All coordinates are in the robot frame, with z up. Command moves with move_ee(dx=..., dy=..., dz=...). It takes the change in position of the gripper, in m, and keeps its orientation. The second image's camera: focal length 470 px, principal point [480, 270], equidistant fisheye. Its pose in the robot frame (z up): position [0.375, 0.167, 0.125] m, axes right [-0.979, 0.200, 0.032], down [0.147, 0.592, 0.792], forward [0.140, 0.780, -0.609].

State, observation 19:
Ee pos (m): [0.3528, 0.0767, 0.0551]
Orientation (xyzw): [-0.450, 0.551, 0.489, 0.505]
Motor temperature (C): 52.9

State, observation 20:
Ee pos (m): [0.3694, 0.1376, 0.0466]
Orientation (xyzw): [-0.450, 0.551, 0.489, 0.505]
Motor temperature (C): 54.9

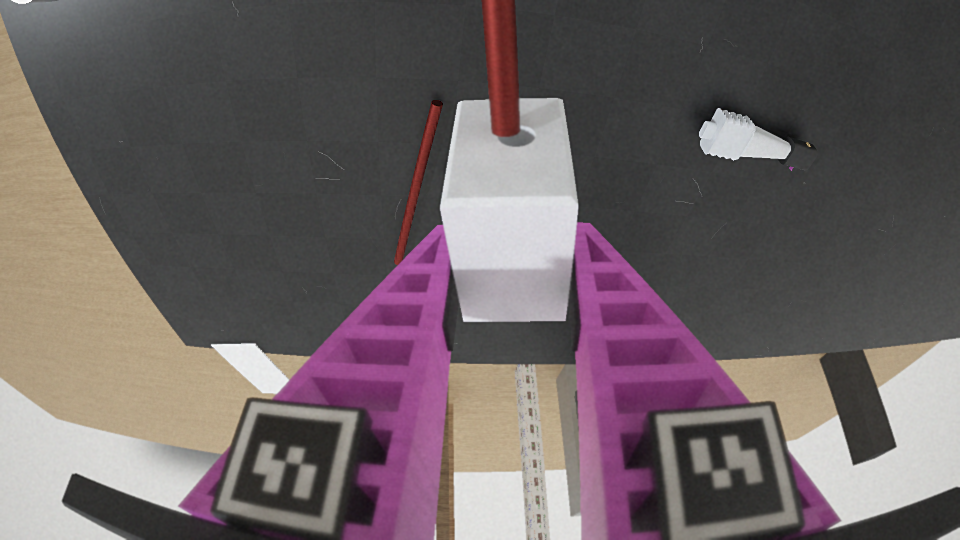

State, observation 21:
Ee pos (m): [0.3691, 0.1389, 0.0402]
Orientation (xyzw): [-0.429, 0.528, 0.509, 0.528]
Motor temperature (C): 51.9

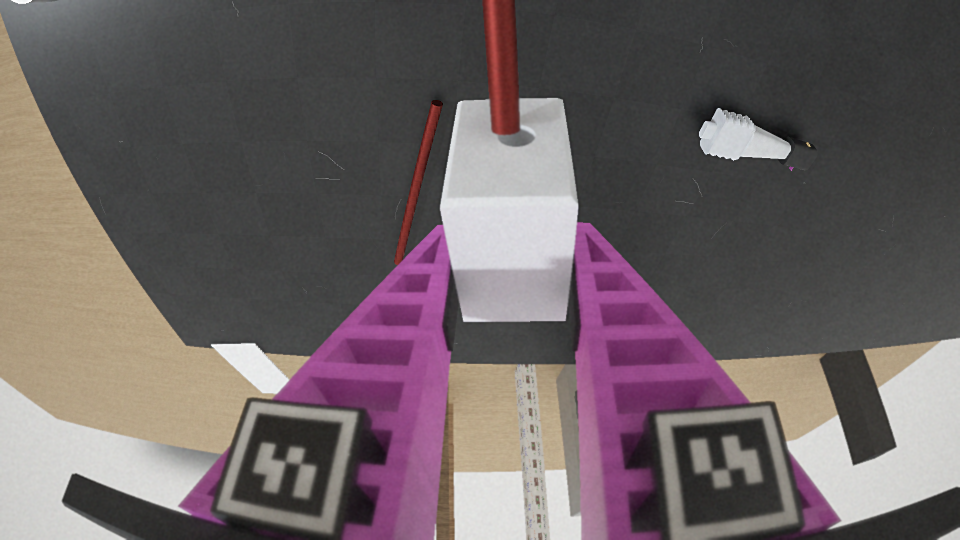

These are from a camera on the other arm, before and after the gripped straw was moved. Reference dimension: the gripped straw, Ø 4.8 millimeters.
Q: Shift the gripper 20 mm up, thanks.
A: move_ee(dx=0.0000, dy=0.0000, dz=0.0200)
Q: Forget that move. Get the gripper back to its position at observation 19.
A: move_ee(dx=-0.0163, dy=-0.0622, dz=0.0149)
